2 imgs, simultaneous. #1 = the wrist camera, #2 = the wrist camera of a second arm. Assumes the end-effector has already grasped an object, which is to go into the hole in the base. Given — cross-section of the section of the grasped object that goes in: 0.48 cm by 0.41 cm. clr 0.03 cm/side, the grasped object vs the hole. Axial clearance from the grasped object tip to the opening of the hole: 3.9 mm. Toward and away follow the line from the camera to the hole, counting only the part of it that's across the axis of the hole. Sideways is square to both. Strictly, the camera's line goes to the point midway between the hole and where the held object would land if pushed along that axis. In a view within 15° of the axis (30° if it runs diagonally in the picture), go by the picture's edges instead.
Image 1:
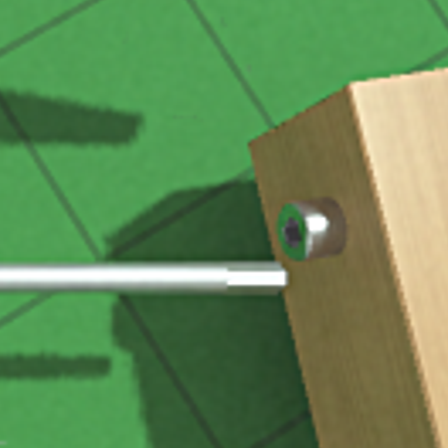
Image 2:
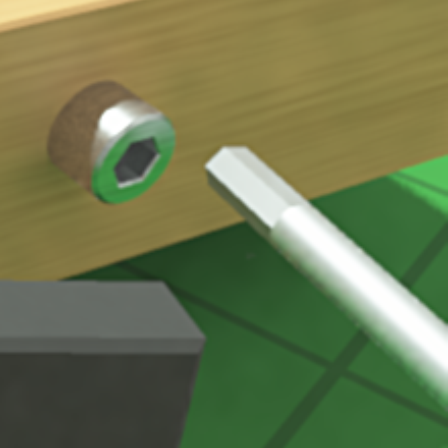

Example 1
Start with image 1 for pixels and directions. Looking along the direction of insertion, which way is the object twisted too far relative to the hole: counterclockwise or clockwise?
clockwise
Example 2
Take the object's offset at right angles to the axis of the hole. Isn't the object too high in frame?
No
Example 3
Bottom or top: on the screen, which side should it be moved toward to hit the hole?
top
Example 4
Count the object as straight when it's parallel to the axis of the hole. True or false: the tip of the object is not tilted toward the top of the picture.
True
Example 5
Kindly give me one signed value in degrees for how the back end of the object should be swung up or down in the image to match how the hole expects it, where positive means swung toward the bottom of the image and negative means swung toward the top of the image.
+9°
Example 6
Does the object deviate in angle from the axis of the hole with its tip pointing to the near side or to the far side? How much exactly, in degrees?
Near side, 1°
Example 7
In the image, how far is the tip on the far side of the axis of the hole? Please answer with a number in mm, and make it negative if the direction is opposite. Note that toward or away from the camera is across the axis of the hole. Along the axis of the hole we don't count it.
-0.9
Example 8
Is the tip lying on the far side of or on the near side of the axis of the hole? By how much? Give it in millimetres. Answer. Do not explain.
Near side, 0.9 mm
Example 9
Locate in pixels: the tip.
(280, 278)
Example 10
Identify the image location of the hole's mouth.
(291, 232)
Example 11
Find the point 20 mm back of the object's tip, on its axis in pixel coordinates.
(162, 278)
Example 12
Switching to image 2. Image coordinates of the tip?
(224, 164)
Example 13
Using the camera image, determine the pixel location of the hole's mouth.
(136, 161)
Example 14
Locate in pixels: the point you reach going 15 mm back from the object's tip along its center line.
(331, 261)
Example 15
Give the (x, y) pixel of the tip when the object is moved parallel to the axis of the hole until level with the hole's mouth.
(194, 142)
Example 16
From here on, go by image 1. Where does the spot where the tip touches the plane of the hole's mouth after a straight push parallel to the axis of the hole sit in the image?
(302, 274)
